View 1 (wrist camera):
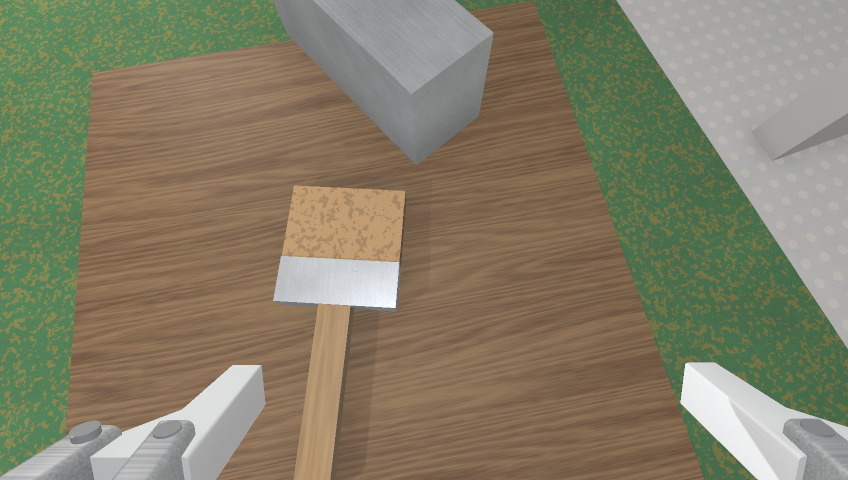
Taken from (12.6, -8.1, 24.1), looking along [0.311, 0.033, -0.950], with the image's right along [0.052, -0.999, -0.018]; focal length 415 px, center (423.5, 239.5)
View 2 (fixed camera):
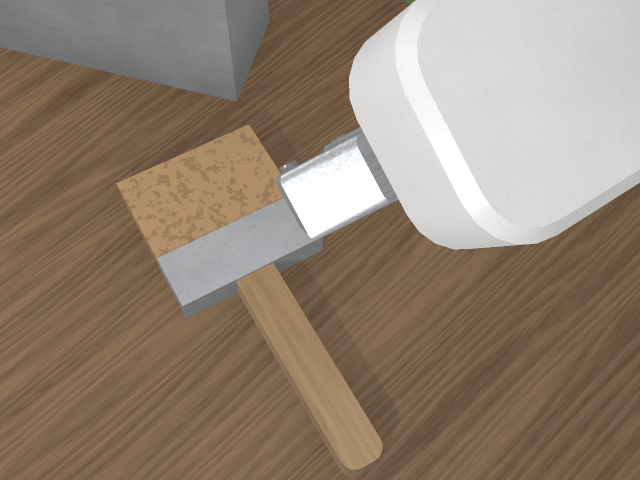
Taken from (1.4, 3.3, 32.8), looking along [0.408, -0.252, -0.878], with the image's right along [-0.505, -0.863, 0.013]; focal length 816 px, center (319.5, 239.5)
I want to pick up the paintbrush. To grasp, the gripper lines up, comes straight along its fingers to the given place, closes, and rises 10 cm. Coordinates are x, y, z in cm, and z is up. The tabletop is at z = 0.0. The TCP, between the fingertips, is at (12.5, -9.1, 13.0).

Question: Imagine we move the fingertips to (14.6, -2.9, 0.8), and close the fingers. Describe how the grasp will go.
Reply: It's held firmly, and lifts cleanly.

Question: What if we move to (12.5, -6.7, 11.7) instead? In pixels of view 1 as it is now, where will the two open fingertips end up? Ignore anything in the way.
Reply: (198, 379) and (568, 378)

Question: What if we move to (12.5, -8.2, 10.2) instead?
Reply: (268, 382) and (600, 380)
